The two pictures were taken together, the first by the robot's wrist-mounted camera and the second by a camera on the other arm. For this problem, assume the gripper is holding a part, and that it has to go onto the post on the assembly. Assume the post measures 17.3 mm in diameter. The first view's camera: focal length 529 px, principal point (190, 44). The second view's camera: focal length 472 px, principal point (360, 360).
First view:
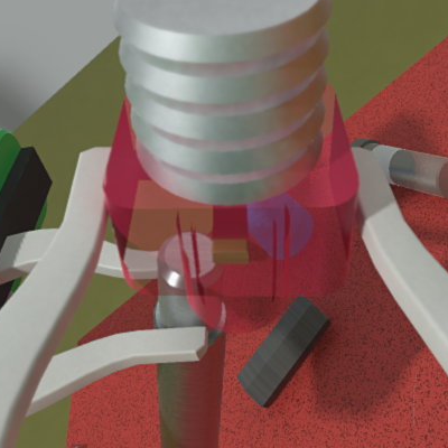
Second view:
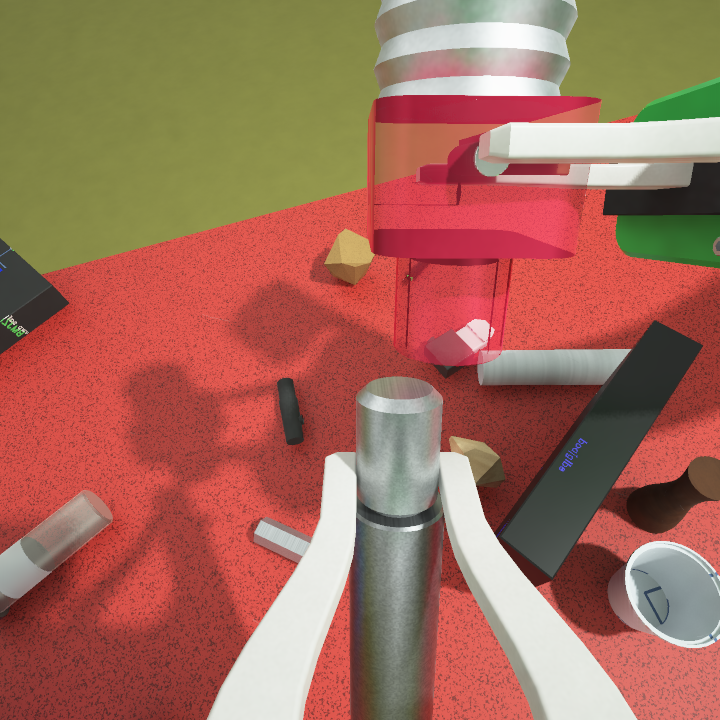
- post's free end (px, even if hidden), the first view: (191, 253)
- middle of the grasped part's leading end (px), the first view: (236, 283)
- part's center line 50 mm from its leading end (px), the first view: (226, 112)
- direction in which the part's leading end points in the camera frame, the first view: [0.08, 0.84, 0.53]
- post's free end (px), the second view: (399, 387)
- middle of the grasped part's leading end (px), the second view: (446, 346)
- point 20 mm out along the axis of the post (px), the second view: (402, 286)
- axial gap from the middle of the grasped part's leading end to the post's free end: 5 mm
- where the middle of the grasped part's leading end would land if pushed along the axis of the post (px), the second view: (445, 369)
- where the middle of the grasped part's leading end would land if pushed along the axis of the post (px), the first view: (235, 297)
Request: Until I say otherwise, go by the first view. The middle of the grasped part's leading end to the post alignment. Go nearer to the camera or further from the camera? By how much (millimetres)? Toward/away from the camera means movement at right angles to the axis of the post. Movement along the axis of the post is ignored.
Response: further, 11 mm
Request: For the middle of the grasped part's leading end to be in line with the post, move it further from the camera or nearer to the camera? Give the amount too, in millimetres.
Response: further, 11 mm
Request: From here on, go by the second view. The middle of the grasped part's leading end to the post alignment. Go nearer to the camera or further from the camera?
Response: nearer
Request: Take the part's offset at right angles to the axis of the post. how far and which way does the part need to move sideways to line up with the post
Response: 9 mm left
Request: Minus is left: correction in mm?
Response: -9 mm
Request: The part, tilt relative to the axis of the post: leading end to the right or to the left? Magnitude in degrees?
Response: left, 1°
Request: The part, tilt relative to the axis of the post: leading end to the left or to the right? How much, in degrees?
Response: left, 1°
